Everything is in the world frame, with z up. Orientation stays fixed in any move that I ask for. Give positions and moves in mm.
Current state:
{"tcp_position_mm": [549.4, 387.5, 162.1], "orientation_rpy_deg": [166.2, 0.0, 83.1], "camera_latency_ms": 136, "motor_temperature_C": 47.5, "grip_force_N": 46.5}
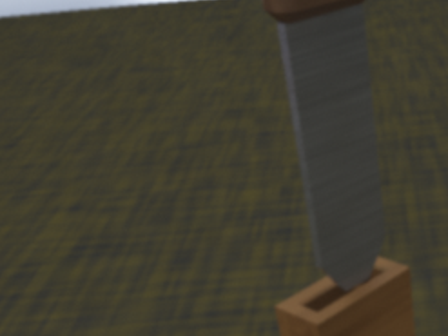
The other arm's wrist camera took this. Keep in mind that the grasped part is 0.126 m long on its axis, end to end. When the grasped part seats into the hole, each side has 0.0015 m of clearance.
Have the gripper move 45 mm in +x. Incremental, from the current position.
[45.0, 0.0, 0.0]

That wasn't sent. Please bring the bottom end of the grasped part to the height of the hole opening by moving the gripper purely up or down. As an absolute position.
[549.4, 387.5, 161.5]
